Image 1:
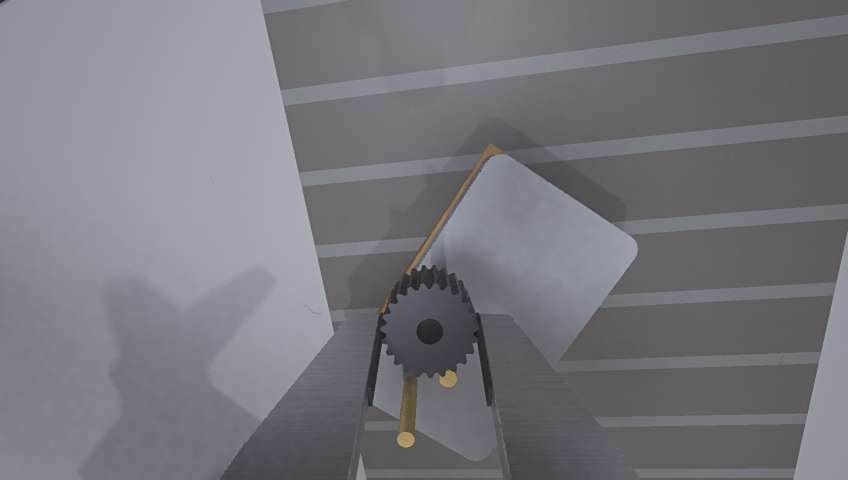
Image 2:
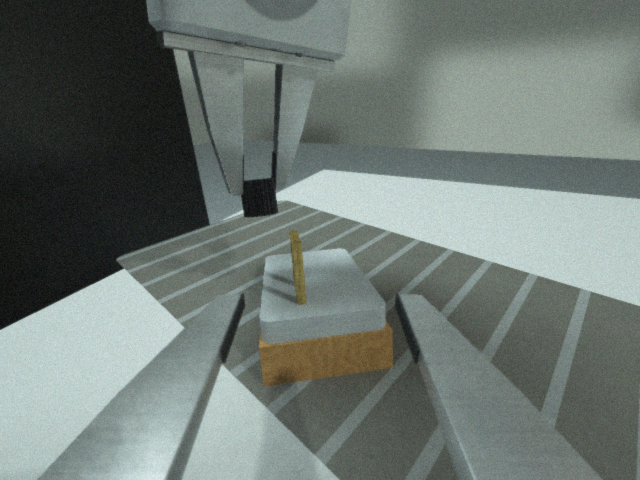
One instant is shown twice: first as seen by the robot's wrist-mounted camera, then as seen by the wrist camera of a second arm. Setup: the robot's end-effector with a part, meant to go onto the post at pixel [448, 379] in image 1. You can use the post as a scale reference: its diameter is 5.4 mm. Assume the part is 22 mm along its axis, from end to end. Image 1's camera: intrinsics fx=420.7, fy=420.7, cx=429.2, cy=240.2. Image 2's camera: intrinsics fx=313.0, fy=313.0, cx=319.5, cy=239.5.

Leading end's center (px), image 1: (429, 303)
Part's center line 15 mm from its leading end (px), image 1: (429, 321)
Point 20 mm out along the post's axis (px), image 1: (451, 418)
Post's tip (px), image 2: (293, 231)
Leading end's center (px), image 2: (261, 214)
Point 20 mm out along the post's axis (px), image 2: (290, 197)
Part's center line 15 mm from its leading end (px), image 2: (258, 190)
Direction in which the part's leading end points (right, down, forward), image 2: [0.10, 0.97, 0.22]
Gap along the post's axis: 8.4 mm
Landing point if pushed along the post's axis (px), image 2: (262, 227)
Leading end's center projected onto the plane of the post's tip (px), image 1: (429, 294)
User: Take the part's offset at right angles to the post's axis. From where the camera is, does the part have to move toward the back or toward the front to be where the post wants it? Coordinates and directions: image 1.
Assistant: back
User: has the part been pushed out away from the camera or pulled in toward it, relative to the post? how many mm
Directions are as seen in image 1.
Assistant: pulled in toward the camera, 26.8 mm
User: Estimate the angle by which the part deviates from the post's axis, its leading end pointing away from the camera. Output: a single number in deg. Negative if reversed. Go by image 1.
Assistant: +3
